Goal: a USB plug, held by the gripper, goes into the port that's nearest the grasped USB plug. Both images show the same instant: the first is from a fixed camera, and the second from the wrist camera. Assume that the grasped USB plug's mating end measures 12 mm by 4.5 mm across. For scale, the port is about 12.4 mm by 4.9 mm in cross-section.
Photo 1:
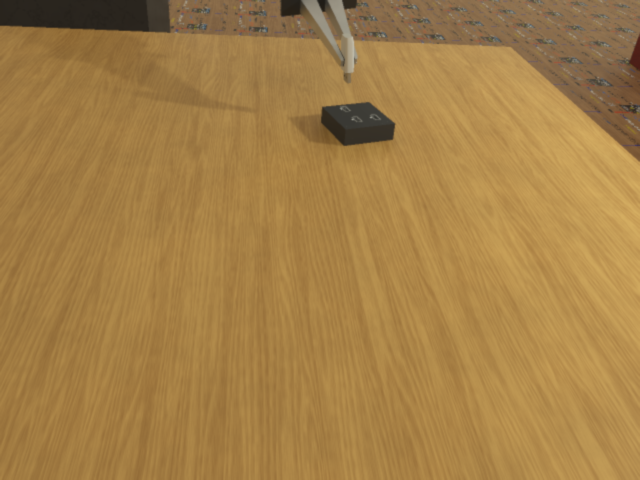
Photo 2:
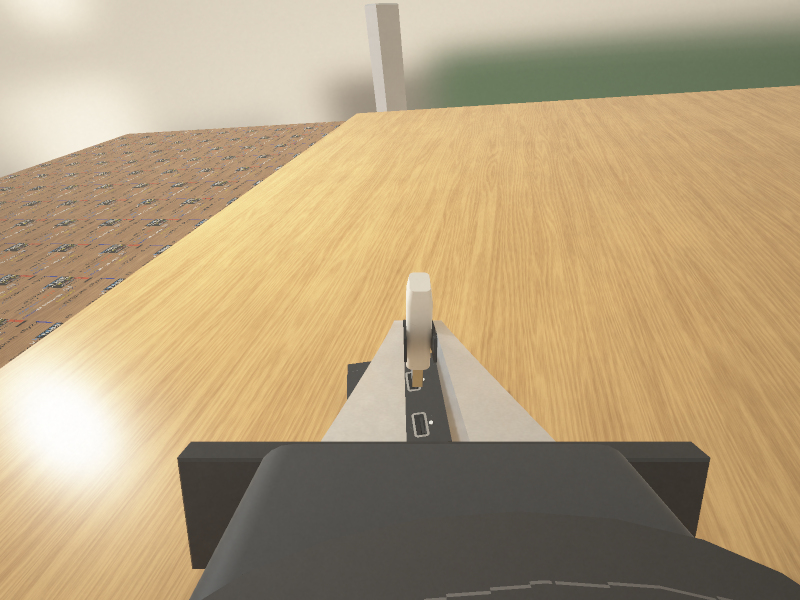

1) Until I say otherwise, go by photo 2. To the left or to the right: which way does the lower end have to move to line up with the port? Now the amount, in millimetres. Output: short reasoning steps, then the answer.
Lower end at (416, 377), port at (420, 424)
Gap along the axis ≈ 30.9 mm
Pushed straight in, it lands at (421, 424)
Its miss has a component of 1.3 px to the right
Scale that way ≈ 2.1 px/mm
Offset = 1.3 / 2.1 = 0.6 mm
Final answer: 0.6 mm left
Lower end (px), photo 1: (347, 81)
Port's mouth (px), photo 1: (345, 108)
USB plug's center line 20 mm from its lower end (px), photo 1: (347, 63)
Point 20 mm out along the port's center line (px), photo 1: (346, 91)
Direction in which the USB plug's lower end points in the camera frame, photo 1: [0.02, 0.80, 0.59]
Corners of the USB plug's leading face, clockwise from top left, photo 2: (411, 368), (421, 368), (422, 387), (412, 387)
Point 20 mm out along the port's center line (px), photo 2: (417, 394)
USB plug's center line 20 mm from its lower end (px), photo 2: (417, 341)
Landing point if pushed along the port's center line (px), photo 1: (344, 108)
